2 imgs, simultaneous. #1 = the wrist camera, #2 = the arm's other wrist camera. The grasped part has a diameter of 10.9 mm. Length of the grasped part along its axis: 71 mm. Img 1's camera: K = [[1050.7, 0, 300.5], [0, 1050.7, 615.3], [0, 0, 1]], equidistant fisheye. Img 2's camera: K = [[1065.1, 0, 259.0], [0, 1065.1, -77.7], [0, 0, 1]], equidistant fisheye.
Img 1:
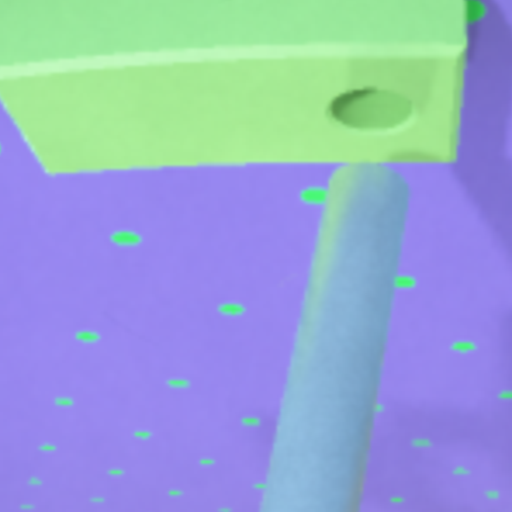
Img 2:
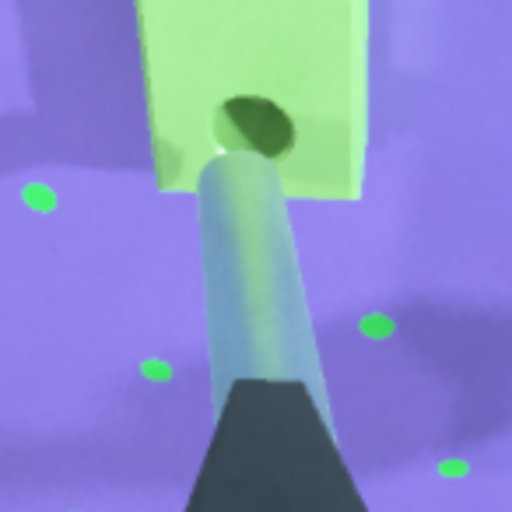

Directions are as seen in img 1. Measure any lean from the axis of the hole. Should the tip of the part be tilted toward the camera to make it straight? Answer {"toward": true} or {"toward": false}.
{"toward": true}

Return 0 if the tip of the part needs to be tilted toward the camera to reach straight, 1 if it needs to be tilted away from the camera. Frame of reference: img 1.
0

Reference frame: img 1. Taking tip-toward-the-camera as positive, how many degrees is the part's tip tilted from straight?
-13 degrees

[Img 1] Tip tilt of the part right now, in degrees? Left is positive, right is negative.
-7°

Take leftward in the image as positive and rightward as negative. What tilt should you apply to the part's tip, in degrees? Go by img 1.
7°

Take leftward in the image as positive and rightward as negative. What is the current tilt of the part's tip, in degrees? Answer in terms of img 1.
-7°
